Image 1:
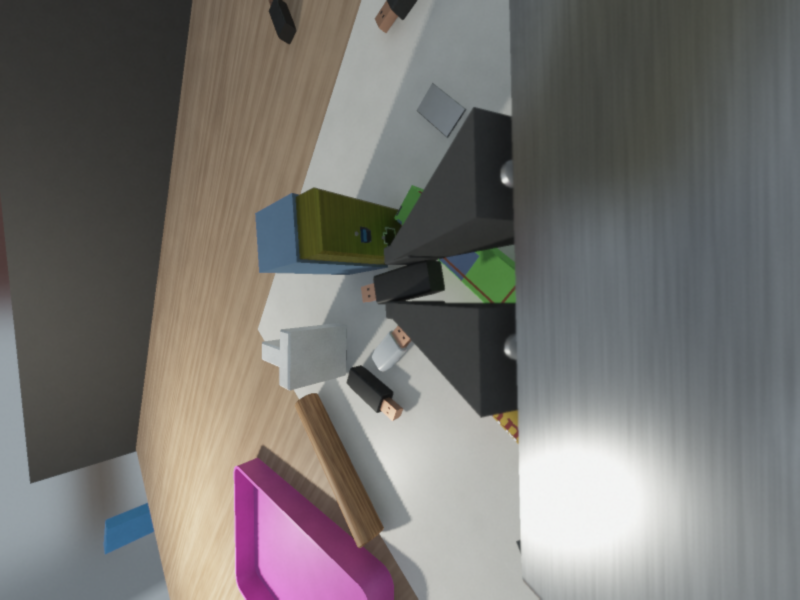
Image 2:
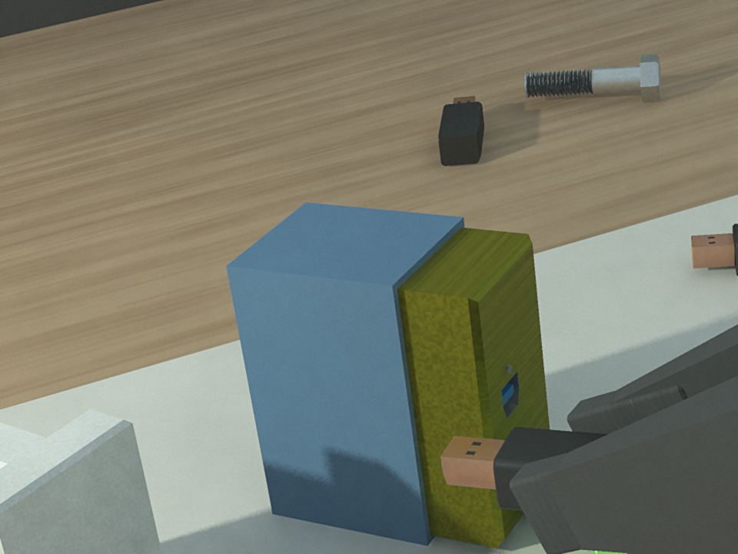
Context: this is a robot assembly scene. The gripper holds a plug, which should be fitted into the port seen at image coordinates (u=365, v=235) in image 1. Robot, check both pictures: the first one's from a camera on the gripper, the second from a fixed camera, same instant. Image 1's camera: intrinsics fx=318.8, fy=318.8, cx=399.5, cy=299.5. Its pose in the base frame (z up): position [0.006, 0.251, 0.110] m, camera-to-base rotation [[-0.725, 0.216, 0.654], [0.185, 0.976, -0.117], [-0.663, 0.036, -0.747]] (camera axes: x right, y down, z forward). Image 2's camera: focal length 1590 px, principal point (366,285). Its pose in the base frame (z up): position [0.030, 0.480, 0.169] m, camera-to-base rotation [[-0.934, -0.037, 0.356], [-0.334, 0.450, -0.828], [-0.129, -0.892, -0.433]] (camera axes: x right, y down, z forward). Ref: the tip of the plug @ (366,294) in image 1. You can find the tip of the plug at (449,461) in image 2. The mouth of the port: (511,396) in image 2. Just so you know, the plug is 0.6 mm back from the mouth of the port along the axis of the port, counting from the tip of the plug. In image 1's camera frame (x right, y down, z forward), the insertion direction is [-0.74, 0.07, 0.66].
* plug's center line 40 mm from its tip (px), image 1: (426,278)
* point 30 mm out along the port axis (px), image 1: (408,222)
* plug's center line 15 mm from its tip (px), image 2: (520,468)
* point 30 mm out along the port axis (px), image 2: (643,416)
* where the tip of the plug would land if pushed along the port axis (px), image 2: (446,461)
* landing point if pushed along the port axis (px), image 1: (366,294)
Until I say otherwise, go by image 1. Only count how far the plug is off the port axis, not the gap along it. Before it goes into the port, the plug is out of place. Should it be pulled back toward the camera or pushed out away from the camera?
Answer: Pushed out
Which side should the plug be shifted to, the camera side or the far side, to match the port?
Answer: The far side, 9.1 mm.
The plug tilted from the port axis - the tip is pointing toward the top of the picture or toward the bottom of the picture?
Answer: down
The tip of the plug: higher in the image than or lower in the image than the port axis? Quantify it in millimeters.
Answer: lower, 30.6 mm
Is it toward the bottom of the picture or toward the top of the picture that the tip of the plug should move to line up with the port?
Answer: up
